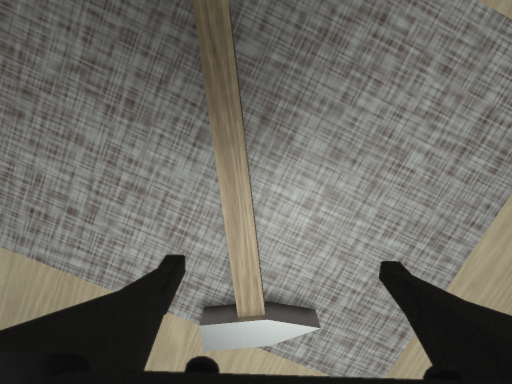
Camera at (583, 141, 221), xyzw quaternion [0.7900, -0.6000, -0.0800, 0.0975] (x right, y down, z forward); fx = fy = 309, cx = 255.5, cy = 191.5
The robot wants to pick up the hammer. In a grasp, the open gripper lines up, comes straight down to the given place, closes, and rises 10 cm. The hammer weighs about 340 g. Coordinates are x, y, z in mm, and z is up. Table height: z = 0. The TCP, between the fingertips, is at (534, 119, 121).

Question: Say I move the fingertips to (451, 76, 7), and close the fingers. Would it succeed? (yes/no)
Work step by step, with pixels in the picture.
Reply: Open fingertips: (249, 301) and (336, 304)
Their height above the table: 7 mm
Way in: a finger hits the hammer at (240, 305).
Answer: no
